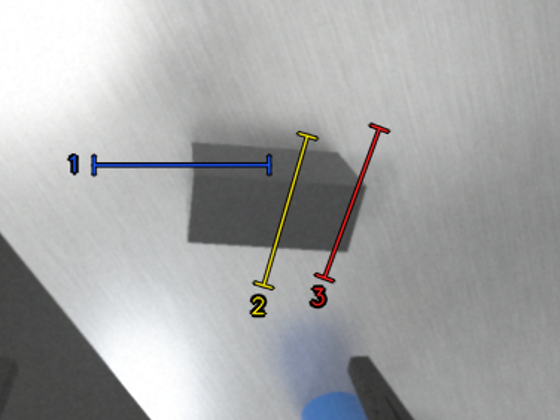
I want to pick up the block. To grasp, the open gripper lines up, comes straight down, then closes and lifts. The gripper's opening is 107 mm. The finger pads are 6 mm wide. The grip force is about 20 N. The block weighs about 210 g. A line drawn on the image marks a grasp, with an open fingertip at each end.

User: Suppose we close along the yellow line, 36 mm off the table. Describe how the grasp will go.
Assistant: It's held firmly, and lifts cleanly.
